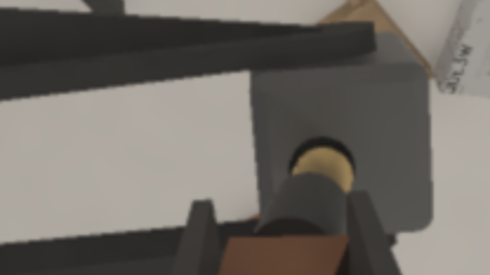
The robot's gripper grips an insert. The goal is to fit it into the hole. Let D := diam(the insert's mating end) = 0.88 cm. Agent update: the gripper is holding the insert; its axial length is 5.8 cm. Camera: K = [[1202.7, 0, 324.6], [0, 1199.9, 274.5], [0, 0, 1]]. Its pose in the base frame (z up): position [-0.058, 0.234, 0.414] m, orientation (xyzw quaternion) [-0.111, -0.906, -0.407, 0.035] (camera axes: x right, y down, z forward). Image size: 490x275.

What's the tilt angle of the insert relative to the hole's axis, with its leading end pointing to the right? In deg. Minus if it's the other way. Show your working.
Leading end at (323, 176)
30 mm back along its center line: (297, 244)
If it were straight, that would be at (335, 237)
The difference has a component of 38.0 px to the left
At about 8.07 px/mm, that's 38.0 / 8.07 = 4.7 mm
Its tail end leans asin(4.7 / 30) = 9° that way, so its leading end points to the right
Answer: 9
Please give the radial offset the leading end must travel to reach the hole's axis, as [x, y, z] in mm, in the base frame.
[0.0, -0.1, 0.0]
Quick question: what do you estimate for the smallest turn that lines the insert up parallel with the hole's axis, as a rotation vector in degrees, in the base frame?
[0, -8, -4]
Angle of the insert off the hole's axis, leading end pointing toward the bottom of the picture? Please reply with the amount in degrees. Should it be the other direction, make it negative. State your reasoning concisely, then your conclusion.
Leading end at (323, 176)
30 mm back along its center line: (297, 244)
If it were straight, that would be at (335, 237)
The difference has a component of 8.2 px toward the bottom of the picture
At about 7.69 px/mm, that's 8.2 / 7.69 = 1.1 mm
Its tail end leans asin(1.1 / 30) = 2° that way, so its leading end points toward the top of the picture
Answer: -2
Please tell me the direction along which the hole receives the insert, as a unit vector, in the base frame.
[0.00, 0.48, -0.88]
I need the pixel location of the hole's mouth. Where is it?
(322, 169)
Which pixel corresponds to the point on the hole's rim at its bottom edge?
(322, 201)
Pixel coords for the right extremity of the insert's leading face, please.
(351, 177)
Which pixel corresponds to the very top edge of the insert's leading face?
(323, 149)
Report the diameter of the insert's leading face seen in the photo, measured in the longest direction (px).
57
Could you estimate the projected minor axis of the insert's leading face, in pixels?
54
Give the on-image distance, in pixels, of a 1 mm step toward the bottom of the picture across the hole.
6.5
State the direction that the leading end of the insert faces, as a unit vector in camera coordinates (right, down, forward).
[0.11, -0.36, 0.93]
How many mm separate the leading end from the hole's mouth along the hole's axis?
Hard to tell from nearly end-on: about 0 to 11 mm. A look from the side would settle it.
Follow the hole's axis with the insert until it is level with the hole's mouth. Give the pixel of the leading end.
(322, 170)
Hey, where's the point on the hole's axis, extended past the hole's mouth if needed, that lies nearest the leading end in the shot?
(323, 175)
